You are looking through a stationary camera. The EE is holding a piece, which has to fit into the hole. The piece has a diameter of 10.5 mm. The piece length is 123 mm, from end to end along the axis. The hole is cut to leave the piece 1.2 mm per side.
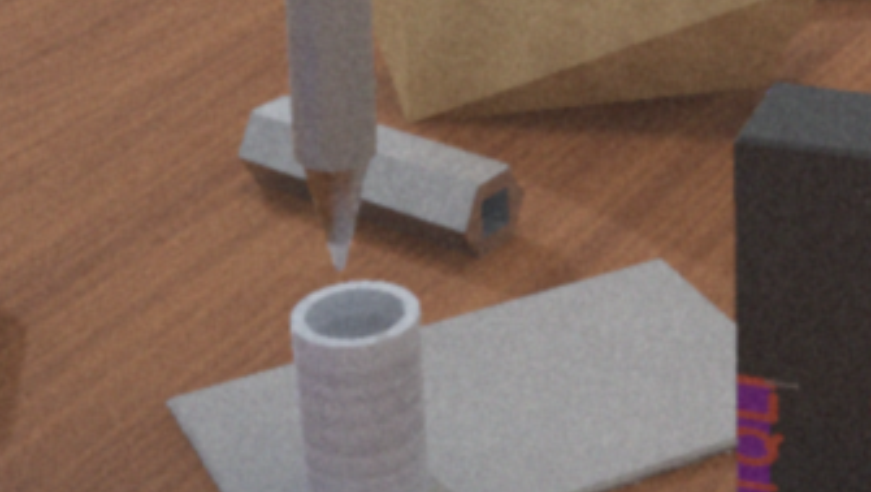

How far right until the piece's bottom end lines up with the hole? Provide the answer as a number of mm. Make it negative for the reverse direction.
1
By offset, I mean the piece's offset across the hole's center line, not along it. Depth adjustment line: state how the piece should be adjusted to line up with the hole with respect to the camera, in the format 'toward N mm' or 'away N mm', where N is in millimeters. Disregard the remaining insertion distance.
toward 2 mm
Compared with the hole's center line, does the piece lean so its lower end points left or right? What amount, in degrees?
left, 2 deg
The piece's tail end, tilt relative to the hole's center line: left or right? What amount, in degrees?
right, 2 deg
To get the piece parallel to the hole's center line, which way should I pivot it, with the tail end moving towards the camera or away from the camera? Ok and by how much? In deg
away, 2 deg
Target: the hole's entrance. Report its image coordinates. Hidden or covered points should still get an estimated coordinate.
(355, 313)
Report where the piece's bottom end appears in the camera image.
(340, 268)
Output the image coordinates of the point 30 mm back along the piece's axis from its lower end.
(331, 53)
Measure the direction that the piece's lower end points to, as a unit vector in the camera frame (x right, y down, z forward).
[-0.03, 0.94, 0.34]
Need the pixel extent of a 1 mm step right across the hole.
8.0
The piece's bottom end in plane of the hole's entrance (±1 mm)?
no
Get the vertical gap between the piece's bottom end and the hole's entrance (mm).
6 mm
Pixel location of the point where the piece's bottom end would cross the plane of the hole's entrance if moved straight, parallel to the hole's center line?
(342, 306)
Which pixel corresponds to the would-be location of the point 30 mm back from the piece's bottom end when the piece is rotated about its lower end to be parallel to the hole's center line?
(324, 51)
